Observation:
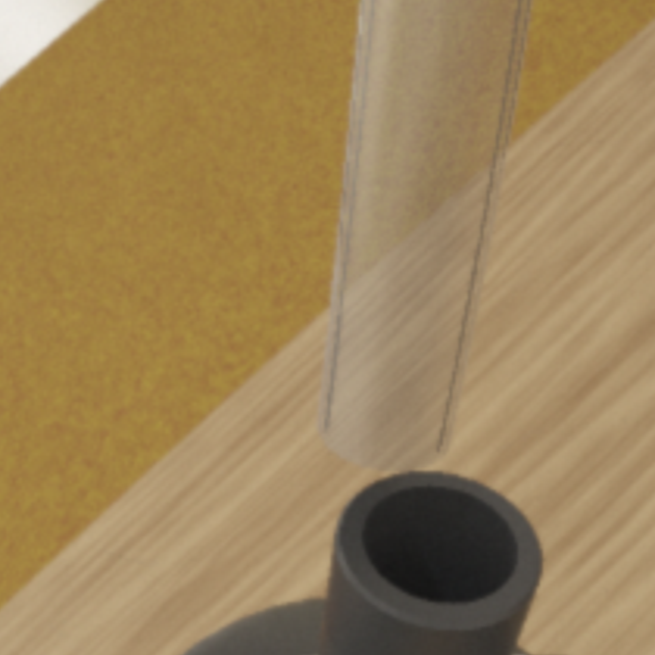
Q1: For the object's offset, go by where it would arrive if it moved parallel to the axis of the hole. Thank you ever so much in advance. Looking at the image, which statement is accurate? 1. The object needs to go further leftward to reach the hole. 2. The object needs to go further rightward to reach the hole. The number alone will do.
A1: 2

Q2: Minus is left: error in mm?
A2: -6.2 mm

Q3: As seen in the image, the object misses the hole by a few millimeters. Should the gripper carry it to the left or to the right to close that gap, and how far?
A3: To the right, 6.2 mm

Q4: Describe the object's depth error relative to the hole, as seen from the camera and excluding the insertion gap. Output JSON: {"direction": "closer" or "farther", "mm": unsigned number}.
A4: {"direction": "farther", "mm": 5.5}

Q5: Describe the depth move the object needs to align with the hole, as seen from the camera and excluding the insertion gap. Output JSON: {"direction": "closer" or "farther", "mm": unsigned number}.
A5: {"direction": "closer", "mm": 5.5}

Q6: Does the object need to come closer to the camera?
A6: Yes.

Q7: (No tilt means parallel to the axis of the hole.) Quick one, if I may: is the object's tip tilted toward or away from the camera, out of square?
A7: Toward

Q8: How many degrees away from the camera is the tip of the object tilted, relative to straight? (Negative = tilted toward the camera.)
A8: -6°
